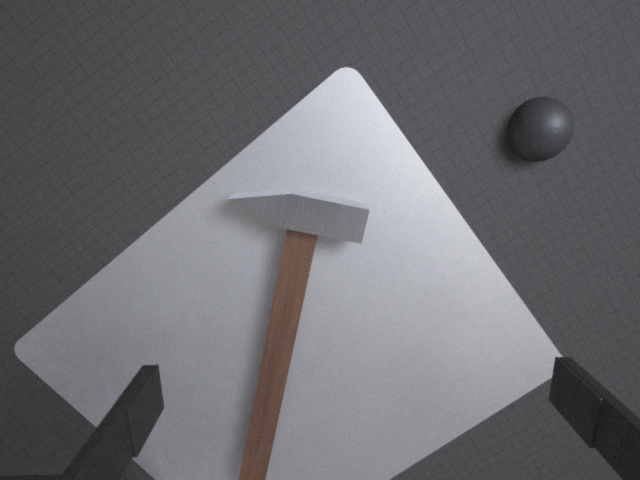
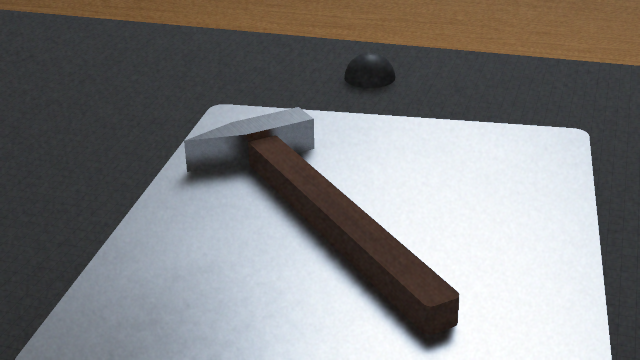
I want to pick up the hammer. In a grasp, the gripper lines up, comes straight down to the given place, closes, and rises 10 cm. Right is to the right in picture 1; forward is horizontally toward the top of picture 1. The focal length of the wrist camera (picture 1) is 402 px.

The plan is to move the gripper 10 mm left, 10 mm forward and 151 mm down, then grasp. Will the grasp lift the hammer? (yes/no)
no

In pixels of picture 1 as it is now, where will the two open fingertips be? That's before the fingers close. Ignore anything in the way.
[233, 224] and [403, 221]

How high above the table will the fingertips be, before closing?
22 mm

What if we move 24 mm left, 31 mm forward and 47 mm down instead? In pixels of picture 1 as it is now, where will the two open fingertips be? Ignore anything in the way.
[135, 234] and [428, 228]

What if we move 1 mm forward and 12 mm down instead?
[175, 358] and [530, 351]
